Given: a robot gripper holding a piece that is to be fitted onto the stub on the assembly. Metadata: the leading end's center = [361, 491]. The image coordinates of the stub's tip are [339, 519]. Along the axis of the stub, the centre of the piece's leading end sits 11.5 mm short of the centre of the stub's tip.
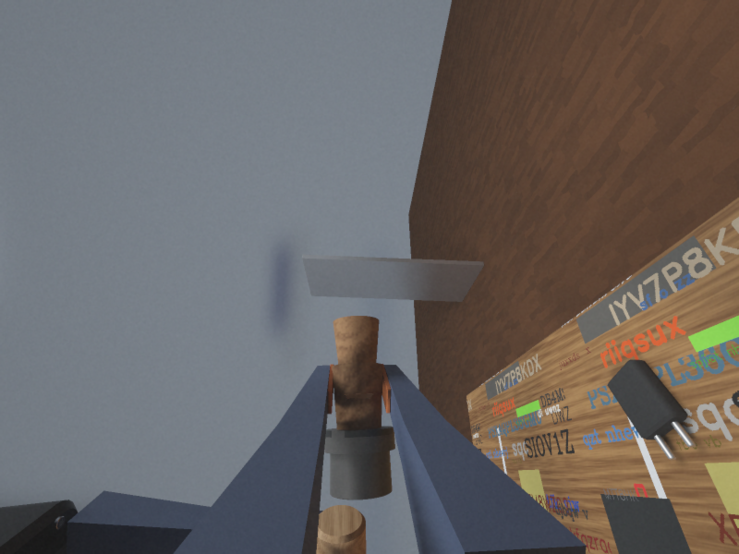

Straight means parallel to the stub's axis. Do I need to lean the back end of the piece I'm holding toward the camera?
Yes.

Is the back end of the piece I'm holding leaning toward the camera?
No.

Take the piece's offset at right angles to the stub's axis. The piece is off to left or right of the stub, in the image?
Right

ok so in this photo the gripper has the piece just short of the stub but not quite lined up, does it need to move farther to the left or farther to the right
farther to the left

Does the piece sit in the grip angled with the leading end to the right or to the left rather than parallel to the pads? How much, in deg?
1.3° right

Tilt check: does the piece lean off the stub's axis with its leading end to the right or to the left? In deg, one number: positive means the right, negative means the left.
1.1
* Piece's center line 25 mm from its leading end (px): [359, 433]
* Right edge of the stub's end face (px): [362, 518]
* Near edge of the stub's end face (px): [338, 536]
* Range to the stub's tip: 18.9 cm
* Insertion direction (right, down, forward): [0.01, 1.00, -0.09]
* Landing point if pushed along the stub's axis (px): [361, 517]
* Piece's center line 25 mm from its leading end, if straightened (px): [360, 437]
